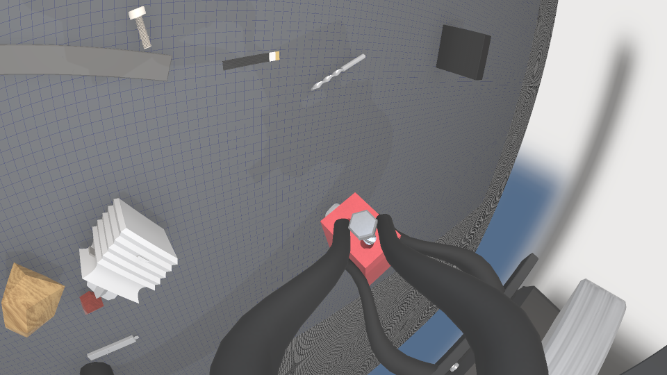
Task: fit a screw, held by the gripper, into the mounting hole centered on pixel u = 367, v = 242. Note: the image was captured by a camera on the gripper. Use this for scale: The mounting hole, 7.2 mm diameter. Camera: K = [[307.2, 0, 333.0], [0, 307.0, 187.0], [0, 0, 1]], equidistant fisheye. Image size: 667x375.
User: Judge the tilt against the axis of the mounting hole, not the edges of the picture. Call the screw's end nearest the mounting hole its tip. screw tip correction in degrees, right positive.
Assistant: -5
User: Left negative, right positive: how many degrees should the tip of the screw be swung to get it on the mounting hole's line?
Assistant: -5°
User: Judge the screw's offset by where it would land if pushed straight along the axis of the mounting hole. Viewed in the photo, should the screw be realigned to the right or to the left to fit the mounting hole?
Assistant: Left
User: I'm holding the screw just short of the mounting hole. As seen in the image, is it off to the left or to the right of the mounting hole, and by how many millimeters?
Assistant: To the right, 1 mm
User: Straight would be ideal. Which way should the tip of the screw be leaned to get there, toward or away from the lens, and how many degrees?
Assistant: Toward the lens, 11°
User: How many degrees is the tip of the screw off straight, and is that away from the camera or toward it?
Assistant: 11°, away from the camera
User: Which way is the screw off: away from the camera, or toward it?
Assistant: toward
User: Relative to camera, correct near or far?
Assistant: Far
